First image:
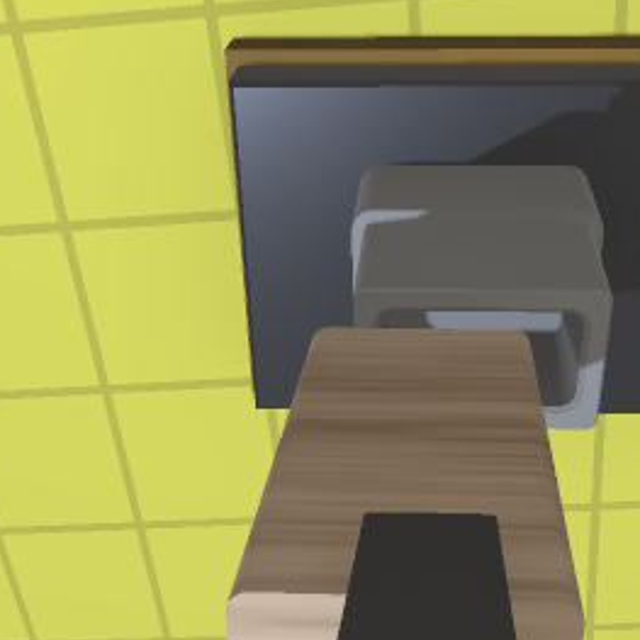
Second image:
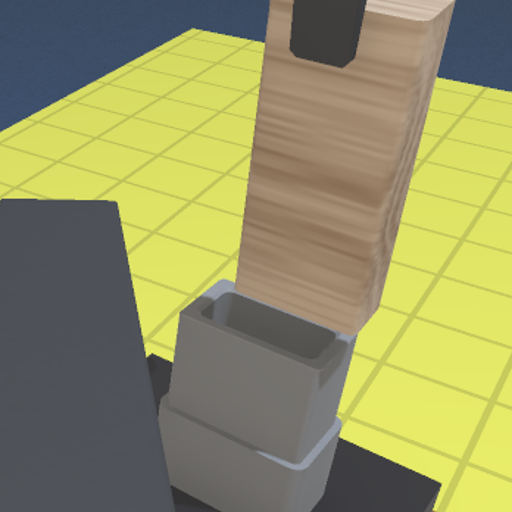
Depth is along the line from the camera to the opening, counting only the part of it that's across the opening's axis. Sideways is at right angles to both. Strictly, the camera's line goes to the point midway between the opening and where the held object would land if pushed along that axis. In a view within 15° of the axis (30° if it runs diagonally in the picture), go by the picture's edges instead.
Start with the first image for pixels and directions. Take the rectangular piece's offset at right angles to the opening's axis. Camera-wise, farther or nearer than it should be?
Nearer

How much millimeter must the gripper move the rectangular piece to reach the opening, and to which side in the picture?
8.9 mm to the right

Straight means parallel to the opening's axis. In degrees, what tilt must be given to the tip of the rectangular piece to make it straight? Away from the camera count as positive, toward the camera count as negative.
-6°

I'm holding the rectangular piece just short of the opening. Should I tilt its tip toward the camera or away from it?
Toward the camera.

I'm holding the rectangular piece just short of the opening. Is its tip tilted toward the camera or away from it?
Away from the camera.
